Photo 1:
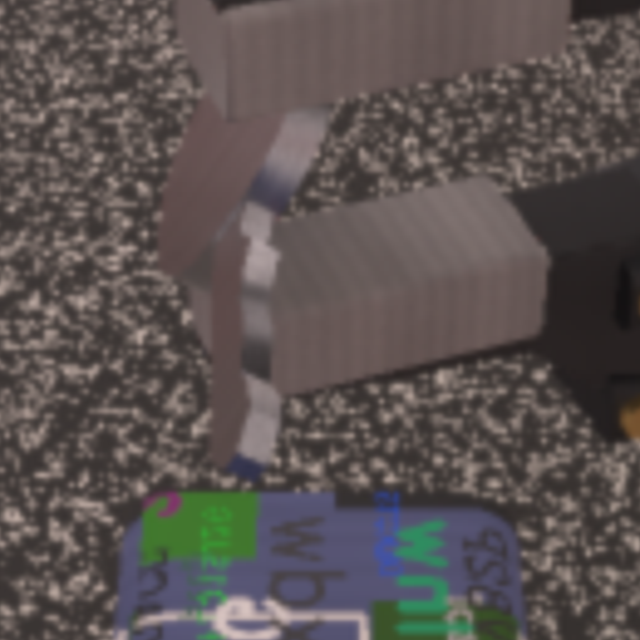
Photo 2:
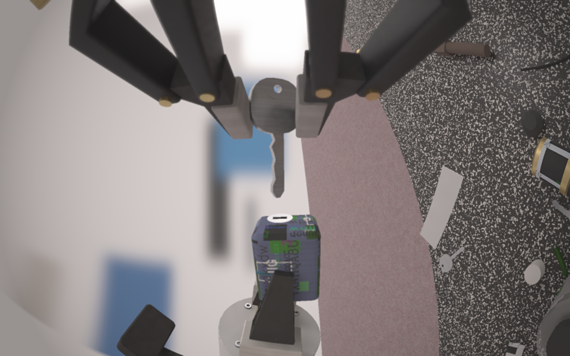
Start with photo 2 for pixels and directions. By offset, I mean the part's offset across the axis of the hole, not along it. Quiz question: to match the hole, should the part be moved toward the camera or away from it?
Away from it
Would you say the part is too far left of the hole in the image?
Yes
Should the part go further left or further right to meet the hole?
right
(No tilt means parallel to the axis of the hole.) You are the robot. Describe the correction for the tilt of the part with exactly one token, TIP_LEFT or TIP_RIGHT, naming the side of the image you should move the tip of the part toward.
TIP_RIGHT
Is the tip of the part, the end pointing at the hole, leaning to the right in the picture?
No
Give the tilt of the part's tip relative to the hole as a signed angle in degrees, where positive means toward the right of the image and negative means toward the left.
-2°
